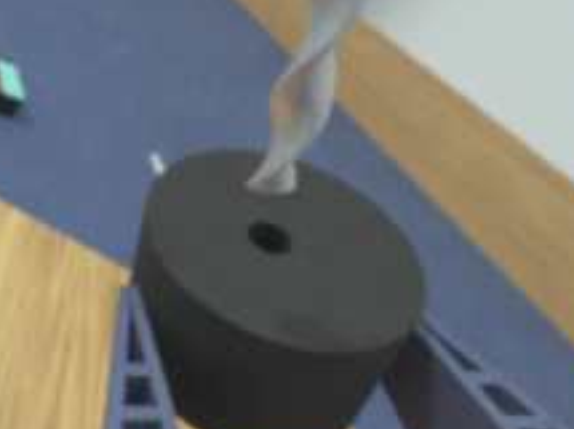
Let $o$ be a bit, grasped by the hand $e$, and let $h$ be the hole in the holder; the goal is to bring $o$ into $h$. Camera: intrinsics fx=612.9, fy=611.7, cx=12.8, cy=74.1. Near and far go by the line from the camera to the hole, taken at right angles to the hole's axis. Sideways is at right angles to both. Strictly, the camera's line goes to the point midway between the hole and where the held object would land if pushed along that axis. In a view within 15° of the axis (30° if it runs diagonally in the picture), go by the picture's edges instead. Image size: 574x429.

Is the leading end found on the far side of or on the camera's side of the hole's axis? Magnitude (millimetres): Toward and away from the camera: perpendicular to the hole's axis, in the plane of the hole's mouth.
camera's side, 16 mm
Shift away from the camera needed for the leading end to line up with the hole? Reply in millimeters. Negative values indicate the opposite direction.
16
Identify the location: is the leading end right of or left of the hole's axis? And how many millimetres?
left, 3 mm
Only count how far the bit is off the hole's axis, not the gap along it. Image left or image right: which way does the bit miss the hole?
Image left
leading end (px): x=270, y=185
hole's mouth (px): x=269, y=237
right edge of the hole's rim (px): x=292, y=246
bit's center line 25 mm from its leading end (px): x=322, y=37
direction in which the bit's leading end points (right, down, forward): [-0.03, 0.84, 0.54]
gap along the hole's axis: 23 mm
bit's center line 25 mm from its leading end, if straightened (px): x=323, y=37
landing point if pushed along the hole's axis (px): x=233, y=289
